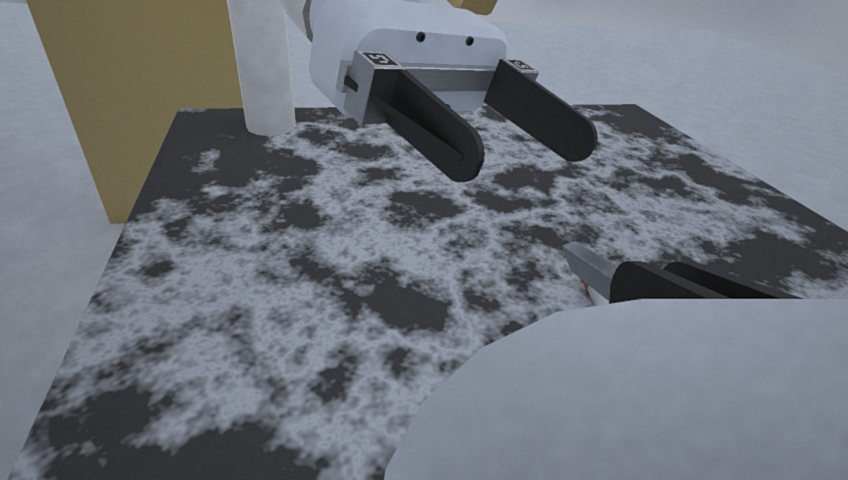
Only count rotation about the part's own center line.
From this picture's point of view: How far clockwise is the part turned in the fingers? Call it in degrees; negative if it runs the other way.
-21

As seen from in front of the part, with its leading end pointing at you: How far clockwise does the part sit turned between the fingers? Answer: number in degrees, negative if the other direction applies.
21
